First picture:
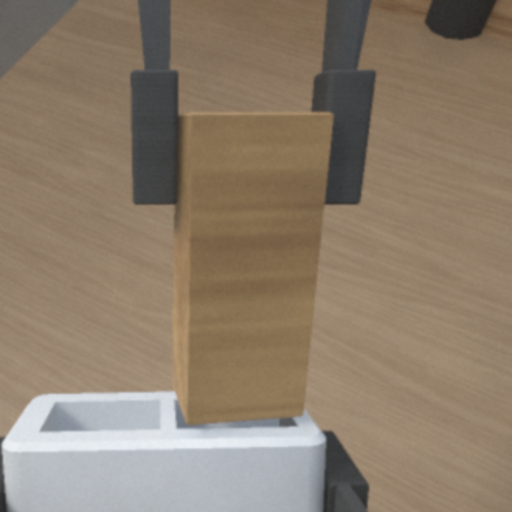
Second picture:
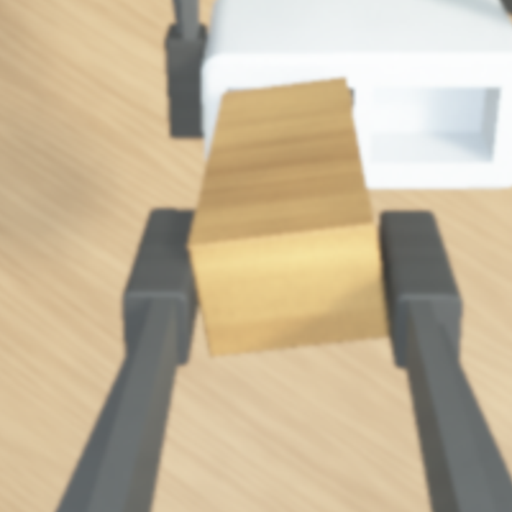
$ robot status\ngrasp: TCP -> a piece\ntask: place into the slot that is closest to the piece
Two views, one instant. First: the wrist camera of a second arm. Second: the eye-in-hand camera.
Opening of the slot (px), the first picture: (231, 412)
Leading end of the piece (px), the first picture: (234, 401)
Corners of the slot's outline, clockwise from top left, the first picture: (173, 399), (279, 397), (298, 426), (176, 429)
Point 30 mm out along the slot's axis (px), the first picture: (232, 298)
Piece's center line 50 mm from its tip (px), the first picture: (244, 202)
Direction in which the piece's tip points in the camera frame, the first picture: [0.00, 0.94, 0.33]
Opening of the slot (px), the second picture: (291, 126)
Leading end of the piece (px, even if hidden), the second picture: (290, 123)
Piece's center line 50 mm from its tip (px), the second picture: (290, 232)
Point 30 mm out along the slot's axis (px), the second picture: (294, 203)
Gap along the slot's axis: 4 mm
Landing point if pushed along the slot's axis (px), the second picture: (290, 114)
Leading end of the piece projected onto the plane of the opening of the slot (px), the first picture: (234, 416)
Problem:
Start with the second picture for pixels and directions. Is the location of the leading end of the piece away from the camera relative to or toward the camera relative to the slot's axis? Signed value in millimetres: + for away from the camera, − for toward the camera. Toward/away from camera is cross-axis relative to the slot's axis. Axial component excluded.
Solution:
-3
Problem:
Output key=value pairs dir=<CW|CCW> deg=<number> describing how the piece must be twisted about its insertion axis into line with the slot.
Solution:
dir=CW deg=8
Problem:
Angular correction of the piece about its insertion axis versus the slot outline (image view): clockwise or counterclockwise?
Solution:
clockwise
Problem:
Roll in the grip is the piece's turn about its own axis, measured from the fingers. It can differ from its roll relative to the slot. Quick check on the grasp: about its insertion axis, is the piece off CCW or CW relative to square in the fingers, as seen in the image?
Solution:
CCW
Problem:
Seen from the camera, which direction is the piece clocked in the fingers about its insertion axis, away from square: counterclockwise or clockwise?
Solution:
counterclockwise
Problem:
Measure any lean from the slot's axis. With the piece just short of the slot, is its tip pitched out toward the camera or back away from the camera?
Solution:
Back away from the camera
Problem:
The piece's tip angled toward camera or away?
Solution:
away
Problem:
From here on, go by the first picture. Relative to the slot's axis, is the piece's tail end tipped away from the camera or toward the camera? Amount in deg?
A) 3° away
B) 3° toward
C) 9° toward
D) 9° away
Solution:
C
